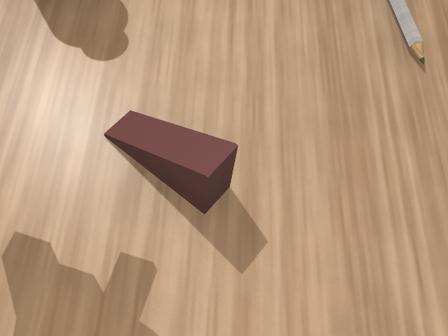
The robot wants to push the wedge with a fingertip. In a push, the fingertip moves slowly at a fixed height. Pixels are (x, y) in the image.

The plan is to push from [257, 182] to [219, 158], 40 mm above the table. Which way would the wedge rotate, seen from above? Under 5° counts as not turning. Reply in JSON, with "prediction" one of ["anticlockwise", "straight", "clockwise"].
{"prediction": "straight"}
